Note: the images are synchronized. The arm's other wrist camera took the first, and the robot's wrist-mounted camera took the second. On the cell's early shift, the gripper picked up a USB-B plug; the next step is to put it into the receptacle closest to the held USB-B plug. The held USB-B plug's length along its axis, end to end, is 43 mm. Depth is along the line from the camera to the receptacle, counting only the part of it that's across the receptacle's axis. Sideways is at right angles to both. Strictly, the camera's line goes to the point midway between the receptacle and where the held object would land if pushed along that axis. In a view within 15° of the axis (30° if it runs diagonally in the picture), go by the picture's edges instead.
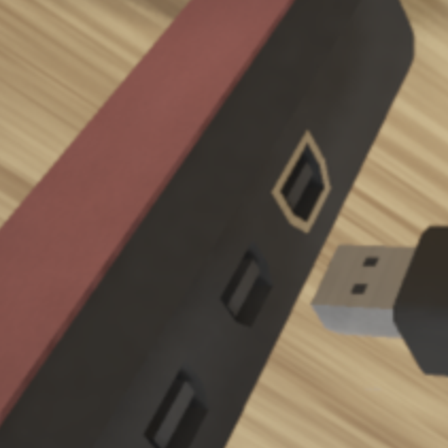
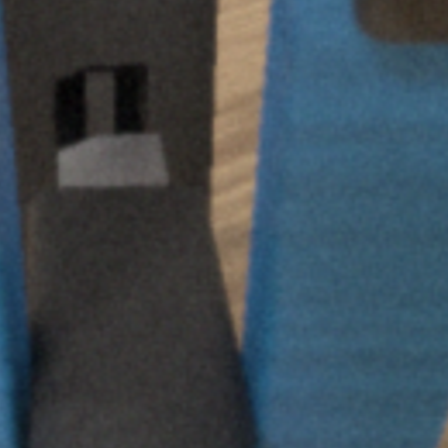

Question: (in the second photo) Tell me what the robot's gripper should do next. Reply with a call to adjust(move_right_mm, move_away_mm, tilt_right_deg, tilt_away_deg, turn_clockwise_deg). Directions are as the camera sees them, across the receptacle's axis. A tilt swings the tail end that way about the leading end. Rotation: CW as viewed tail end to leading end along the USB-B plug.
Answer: adjust(0.0, 0.1, 0, 0, 0)
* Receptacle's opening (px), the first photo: (249, 287)
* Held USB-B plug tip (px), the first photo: (334, 293)
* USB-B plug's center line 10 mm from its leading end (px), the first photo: (408, 297)
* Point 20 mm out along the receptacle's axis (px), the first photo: (390, 295)
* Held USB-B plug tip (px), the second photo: (109, 184)
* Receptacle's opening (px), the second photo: (101, 114)
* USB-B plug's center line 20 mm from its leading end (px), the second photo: (125, 330)
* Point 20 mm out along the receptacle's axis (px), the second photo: (114, 235)
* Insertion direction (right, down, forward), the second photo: [-0.06, -0.60, 0.80]
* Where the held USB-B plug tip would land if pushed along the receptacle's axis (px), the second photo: (101, 113)
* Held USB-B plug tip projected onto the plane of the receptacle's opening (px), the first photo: (249, 288)
